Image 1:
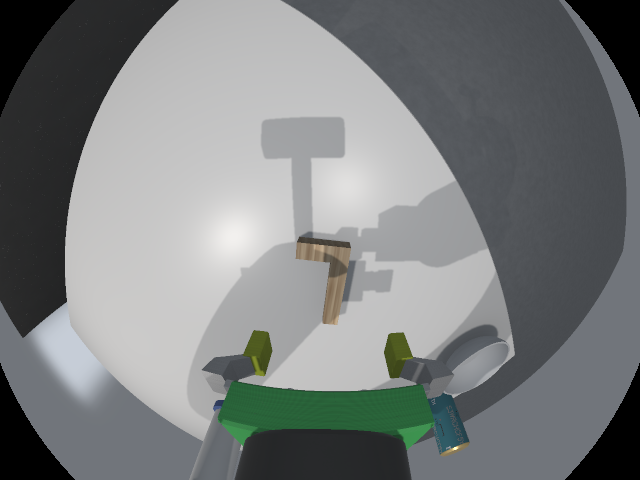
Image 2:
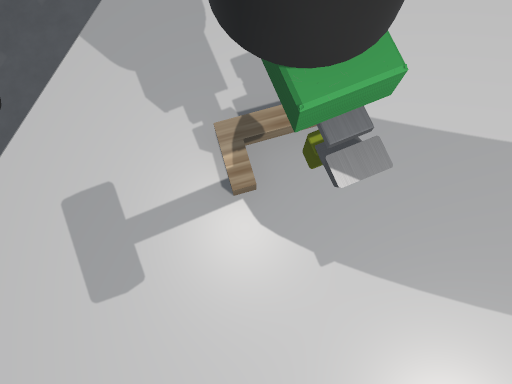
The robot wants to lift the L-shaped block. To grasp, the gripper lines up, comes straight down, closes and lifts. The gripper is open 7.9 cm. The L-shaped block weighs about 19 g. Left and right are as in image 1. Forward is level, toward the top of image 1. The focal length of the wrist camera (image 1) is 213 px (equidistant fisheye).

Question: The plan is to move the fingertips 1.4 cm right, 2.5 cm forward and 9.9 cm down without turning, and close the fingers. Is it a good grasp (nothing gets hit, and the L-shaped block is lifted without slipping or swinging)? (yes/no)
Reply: no
